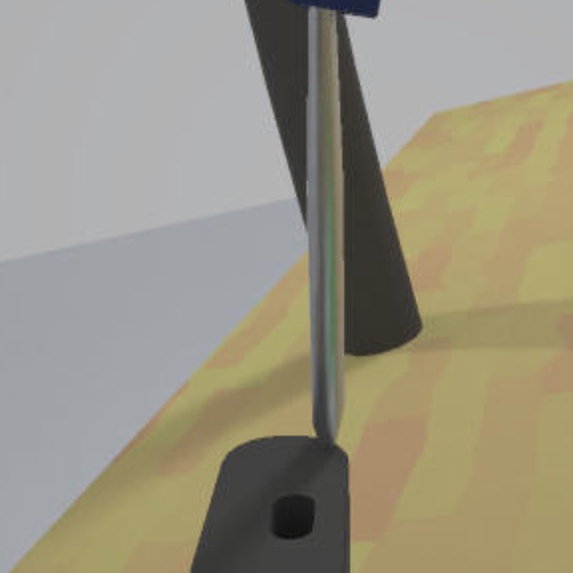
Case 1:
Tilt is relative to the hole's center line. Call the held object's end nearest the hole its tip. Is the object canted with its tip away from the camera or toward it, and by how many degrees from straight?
Tip away from the camera, 8°

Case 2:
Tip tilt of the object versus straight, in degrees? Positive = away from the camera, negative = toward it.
+8°

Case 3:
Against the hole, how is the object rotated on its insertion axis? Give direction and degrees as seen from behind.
Clockwise 8°

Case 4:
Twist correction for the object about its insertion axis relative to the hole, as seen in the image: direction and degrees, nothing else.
counterclockwise 8°

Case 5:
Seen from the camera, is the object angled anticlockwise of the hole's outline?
No

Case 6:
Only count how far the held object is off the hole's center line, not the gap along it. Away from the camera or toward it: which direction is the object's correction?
Toward the camera.

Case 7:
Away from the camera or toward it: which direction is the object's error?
Away from the camera.

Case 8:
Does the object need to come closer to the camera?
Yes.

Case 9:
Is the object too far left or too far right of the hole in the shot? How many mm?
Right, 5.0 mm

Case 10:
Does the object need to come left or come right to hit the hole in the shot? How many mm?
Left, 5.0 mm
